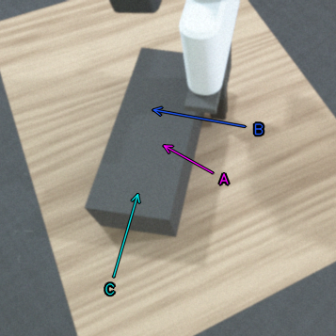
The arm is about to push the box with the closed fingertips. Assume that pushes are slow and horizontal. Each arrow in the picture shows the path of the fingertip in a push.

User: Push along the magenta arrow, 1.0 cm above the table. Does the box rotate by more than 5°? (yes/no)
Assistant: no
